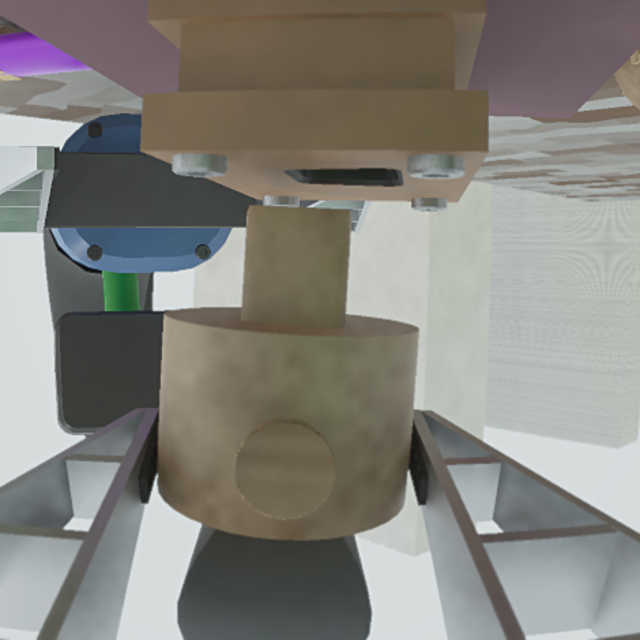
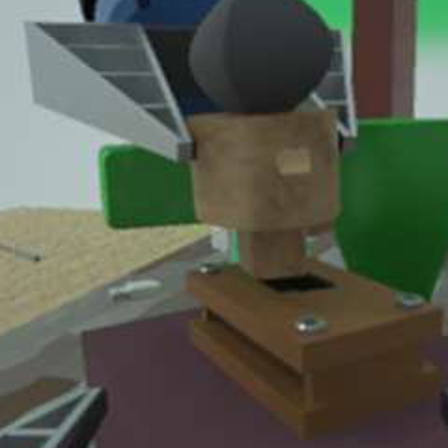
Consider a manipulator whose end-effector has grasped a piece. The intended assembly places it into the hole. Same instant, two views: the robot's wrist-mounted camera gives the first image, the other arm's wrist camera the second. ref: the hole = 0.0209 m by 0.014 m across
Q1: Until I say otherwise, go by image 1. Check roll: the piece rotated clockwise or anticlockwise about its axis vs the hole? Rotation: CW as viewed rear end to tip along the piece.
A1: Clockwise
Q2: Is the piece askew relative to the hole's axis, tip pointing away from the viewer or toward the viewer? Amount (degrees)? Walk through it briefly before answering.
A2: If it were straight, the piece would be seen about 86° from end-on
It's seen about 86° from end-on
Its rear end leans 86 - 86 = 0°
Answer: 0°
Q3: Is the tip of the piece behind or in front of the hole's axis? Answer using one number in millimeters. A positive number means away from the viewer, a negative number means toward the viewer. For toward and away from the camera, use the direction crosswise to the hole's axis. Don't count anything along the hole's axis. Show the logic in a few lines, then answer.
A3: Image 1: tip at [298, 211], hole at [346, 177]
Image 2: tip at [270, 268], hole at [292, 280]
Let g be the gap along the axis, d the offset away from image 1's camera, and s the offset to the right in image 1
s ≈ -6.7 mm
In image 1 it looks 4.8 mm out along the axis: 0.99 g + 0.11 d = 4.8
In image 2 it looks -5.7 mm across the axis (right is positive): 0.4 d + 0.92 s = -5.7
Solving: g = 4.7 mm, d = 1.2 mm
Answer: 1.2
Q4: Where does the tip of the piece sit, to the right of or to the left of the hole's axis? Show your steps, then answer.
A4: Tip at [298, 211], hole at [346, 177]
Gap along the axis ≈ 4.8 mm
Pushed straight in, it lands at [299, 177]
Its miss has a component of 47.4 px to the left
Scale that way ≈ 7.11 px/mm
Offset = 47.4 / 7.11 = 6.7 mm
Answer: Left
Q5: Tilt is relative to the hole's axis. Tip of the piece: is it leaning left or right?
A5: Right.
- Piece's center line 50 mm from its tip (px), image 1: [277, 551]
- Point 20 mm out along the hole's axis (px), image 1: [343, 321]
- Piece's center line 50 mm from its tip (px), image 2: [256, 68]
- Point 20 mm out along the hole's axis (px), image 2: [290, 207]
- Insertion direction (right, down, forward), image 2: [0.04, 0.96, 0.26]
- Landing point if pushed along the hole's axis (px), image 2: [271, 285]
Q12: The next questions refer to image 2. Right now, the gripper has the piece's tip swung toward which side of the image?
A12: Right
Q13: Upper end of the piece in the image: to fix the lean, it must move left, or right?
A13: right
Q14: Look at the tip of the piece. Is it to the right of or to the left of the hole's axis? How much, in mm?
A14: Left, 5.8 mm
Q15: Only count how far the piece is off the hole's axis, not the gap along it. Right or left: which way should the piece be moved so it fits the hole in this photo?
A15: right
